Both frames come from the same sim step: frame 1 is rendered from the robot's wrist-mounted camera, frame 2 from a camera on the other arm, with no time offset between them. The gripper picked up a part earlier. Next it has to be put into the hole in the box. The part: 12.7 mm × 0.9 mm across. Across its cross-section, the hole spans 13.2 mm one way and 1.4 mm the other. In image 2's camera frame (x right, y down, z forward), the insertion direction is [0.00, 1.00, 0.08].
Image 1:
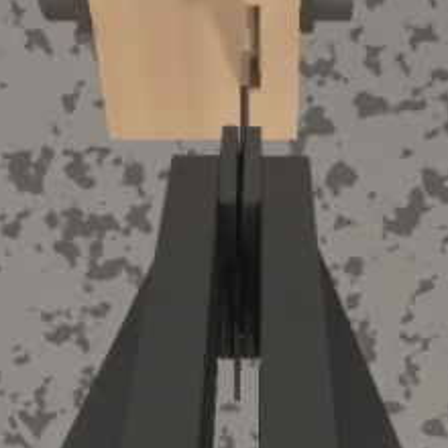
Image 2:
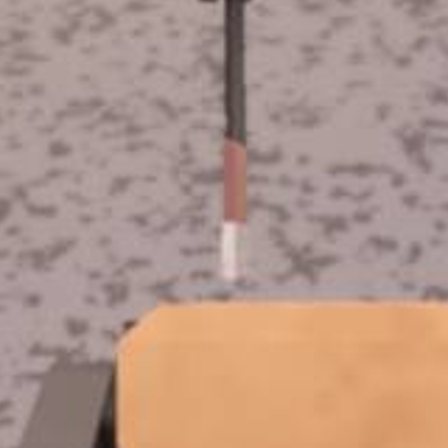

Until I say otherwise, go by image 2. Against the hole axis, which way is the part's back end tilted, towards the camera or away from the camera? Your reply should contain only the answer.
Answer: Towards
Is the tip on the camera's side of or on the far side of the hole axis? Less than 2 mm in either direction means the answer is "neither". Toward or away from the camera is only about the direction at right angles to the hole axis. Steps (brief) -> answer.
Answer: Image 2: tip at (236, 276), hole at (223, 304)
Image 1: tip at (246, 71), hole at (253, 50)
Let g be the gap along the axis, d the offset away from image 2's camera, and s the offset to the right in image 2
s ≈ 1.0 mm
In image 2 it looks 2.1 mm out along the axis: 1.0 g + 0.01 d = 2.1
In image 1 it looks 2.6 mm out along the axis: 0.65 g + 0.76 d + 0.07 s = 2.6
Solving: g = 2.1 mm, d = 1.5 mm
Answer: neither
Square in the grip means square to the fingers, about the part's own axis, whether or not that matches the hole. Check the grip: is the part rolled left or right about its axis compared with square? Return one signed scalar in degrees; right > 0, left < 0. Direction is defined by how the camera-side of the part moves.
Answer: 0
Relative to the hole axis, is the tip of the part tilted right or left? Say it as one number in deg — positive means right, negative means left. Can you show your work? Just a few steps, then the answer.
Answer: Tip at (236, 276)
10 mm back along its center line: (235, 145)
If it were straight, that would be at (235, 145)
The difference has a component of 0.0 px left
At about 13.02 px/mm, that's 0.0 / 13.02 = 0.0 mm
Its back end leans asin(0.0 / 10) = 0° that way
Answer: 0
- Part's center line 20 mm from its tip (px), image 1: (242, 189)
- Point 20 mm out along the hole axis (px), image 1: (251, 169)
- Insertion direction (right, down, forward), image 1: [0.00, -0.76, 0.65]
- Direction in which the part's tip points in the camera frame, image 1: [0.00, -0.74, 0.67]
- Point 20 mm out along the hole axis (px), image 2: (221, 39)
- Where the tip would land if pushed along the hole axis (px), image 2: (236, 303)
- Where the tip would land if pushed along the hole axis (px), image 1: (246, 59)
